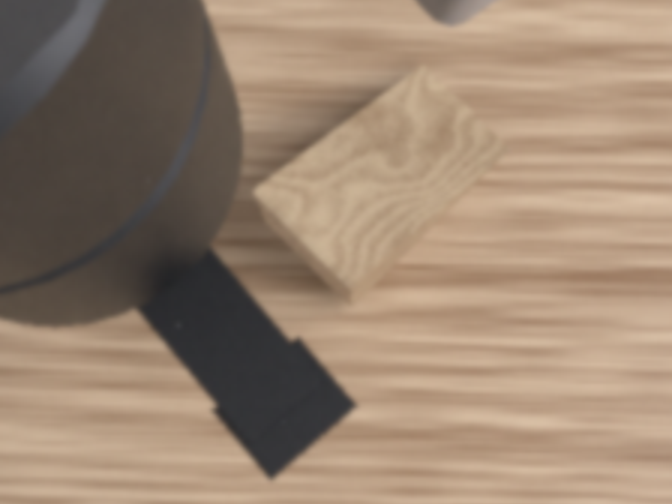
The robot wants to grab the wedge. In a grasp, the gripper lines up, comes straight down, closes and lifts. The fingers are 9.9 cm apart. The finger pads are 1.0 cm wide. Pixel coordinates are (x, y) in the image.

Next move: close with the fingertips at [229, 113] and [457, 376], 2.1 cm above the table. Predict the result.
It's held firmly, and lifts cleanly.
